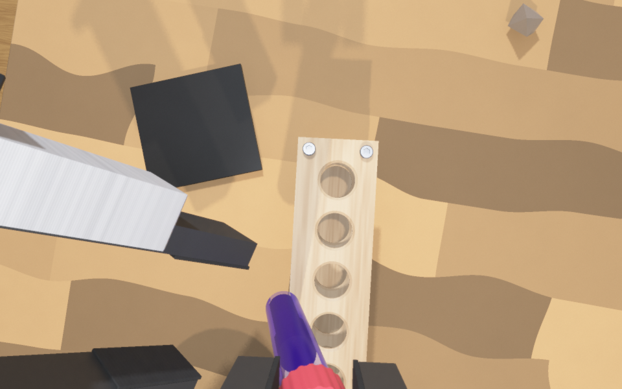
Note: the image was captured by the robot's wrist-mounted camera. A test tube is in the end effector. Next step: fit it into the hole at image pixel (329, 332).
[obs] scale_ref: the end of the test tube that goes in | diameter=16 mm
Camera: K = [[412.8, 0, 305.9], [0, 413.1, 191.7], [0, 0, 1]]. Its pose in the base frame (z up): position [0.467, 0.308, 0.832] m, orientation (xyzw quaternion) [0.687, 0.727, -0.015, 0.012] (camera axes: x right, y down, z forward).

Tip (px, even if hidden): (282, 307)
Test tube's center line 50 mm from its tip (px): (298, 356)
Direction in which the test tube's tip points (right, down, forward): [-0.16, -0.07, 0.98]
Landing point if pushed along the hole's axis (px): (283, 304)
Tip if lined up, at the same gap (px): (329, 334)
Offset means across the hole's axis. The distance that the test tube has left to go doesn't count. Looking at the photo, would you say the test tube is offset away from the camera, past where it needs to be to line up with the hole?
No
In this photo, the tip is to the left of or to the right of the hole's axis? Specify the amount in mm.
Left, 23 mm
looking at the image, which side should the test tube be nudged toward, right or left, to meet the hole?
right
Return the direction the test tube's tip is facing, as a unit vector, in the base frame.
[-0.06, -0.20, -0.98]
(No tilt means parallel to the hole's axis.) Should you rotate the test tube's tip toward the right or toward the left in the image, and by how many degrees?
Toward the right, 12°
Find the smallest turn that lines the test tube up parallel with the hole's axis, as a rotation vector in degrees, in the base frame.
[12, -4, 0]
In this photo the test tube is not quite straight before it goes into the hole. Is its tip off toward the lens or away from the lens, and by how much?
Toward the lens, 3°
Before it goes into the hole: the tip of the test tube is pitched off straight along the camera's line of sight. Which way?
Toward the lens
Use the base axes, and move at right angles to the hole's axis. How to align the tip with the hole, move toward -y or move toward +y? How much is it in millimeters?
+y, 22 mm
